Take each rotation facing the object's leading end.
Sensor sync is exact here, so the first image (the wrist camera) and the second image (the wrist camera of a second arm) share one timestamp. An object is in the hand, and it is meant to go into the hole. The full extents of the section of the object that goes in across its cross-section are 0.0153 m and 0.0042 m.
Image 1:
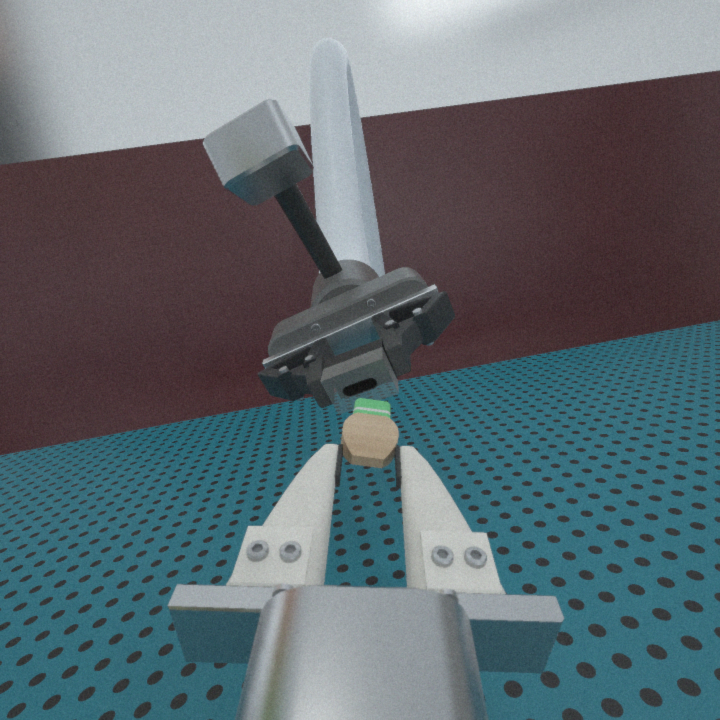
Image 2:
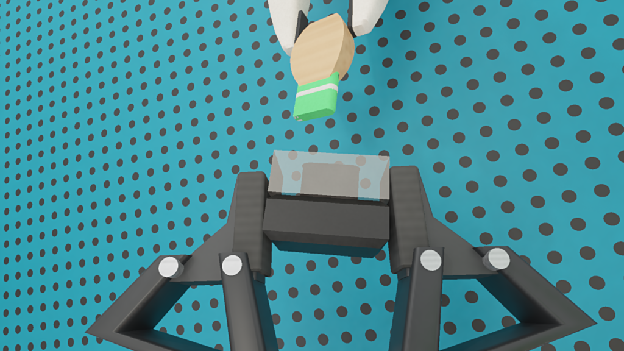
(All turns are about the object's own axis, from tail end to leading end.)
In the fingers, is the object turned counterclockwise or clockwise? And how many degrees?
counterclockwise, 6°
